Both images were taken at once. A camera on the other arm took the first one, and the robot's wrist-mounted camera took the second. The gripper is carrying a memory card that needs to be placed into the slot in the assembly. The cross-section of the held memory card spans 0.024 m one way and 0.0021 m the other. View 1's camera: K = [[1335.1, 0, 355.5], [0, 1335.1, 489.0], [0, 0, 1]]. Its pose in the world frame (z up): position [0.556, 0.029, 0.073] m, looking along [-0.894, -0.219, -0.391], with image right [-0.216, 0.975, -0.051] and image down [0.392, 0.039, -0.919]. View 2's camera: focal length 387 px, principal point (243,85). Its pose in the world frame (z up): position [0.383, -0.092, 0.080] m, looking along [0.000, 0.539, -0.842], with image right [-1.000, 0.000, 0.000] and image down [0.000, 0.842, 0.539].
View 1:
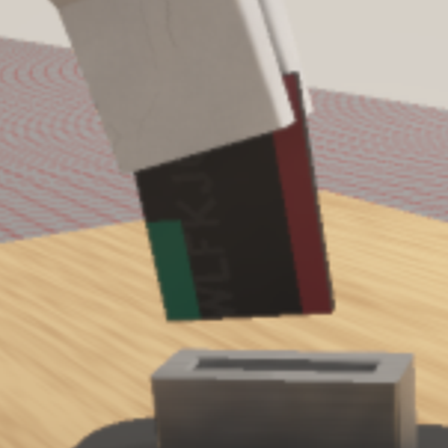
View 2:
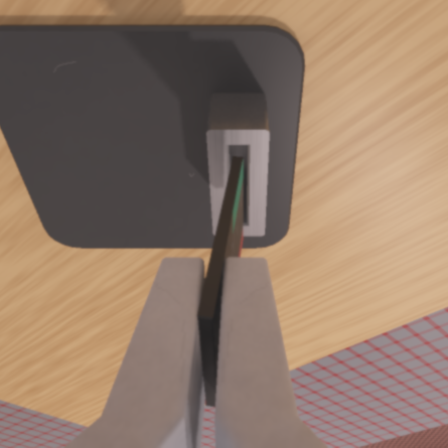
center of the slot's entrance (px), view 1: (282,365)
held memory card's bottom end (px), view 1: (250,315)
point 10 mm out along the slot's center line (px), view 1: (277,295)
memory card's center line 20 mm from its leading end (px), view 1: (223,174)
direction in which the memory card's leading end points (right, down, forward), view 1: [0.14, 0.87, 0.48]
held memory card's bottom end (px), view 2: (238,200)
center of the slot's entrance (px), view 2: (238,188)
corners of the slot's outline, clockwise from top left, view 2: (228,146), (247,146), (247,224), (230,224)
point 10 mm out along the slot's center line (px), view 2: (237,224)
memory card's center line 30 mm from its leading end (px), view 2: (211,352)
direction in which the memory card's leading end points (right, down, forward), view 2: [0.12, -0.48, 0.87]
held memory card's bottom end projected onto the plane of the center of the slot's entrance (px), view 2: (238,175)
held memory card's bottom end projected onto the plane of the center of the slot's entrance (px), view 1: (254,364)

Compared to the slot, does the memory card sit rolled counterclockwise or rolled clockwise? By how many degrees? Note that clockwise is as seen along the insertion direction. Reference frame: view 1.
0°

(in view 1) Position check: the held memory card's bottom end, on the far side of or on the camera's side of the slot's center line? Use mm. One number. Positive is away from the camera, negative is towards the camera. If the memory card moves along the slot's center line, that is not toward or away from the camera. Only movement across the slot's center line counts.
1.3

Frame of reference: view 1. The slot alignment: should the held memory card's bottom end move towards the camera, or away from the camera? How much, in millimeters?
towards, 1.3 mm

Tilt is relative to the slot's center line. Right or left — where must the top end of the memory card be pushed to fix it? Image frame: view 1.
It must be pushed to the right.

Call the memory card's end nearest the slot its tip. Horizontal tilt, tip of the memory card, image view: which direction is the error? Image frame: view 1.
Right

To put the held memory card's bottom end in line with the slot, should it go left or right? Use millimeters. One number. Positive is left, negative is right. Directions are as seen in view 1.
-3.9

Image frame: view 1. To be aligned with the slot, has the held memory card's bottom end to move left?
no

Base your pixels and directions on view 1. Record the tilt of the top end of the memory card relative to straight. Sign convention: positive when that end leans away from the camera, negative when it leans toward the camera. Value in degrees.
-6°

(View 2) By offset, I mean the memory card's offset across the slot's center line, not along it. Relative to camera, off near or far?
Near

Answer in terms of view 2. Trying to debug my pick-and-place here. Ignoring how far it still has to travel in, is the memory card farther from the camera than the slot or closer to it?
Closer
